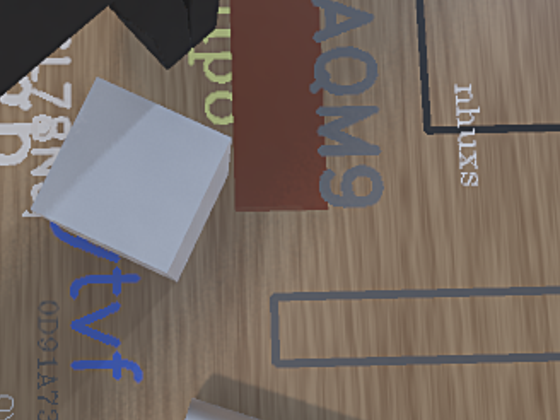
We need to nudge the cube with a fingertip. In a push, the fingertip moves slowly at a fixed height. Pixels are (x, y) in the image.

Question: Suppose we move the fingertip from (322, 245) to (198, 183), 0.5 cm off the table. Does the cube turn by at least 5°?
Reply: Yes.
